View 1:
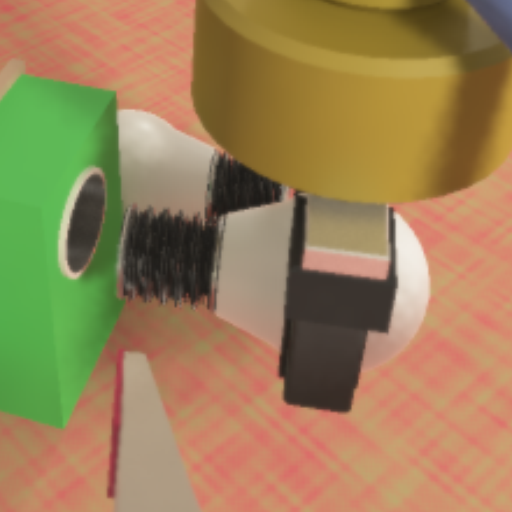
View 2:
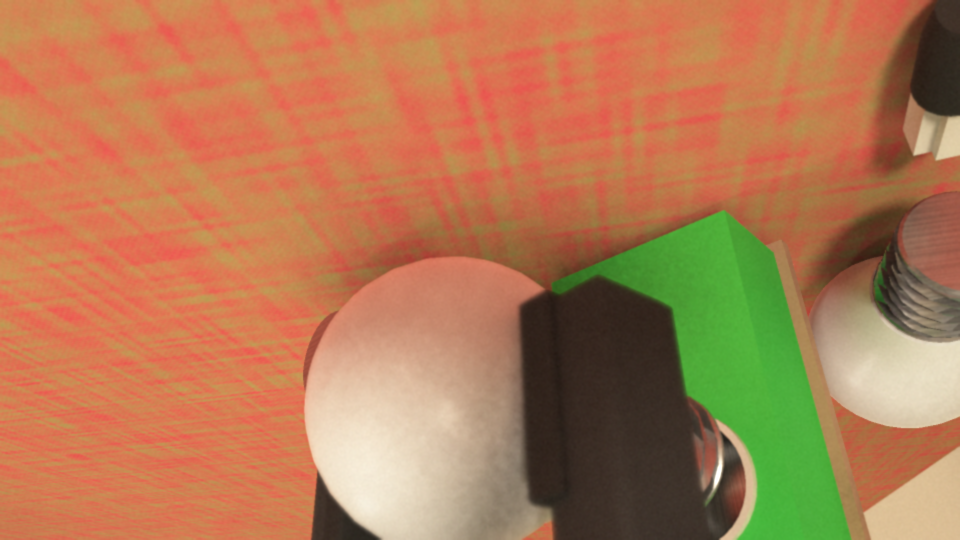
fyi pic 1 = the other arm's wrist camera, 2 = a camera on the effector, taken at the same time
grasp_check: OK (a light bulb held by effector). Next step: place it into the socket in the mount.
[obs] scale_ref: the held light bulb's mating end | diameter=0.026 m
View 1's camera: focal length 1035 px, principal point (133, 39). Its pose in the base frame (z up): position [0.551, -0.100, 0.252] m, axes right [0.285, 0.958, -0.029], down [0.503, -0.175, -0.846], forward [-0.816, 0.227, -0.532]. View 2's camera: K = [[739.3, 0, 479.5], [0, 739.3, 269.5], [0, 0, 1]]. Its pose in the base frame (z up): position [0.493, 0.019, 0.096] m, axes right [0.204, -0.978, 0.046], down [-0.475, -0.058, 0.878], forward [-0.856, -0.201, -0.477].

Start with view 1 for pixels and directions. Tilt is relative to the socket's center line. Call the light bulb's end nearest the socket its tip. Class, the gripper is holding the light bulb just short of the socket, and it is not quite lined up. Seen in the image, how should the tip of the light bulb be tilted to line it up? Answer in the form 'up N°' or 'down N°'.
up 5°
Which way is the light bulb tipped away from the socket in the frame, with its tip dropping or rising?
dropping
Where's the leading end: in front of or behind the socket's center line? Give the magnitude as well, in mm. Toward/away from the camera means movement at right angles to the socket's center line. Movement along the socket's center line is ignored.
in front, 1.3 mm
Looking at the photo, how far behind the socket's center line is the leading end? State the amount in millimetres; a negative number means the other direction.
-1.3
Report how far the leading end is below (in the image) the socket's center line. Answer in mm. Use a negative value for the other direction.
4.8
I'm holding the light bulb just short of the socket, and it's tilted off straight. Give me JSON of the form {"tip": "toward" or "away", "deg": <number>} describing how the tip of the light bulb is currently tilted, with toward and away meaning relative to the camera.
{"tip": "toward", "deg": 8}
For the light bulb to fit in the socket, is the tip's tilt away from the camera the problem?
No
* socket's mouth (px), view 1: (86, 222)
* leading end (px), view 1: (123, 250)
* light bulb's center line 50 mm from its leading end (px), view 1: (315, 276)
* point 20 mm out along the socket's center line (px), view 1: (156, 238)
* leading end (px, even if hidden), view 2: (672, 457)
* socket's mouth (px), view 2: (684, 482)
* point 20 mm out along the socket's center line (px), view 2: (635, 468)
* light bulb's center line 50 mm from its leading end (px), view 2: (477, 407)
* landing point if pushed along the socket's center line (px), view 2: (700, 466)
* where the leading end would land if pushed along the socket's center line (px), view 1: (80, 240)
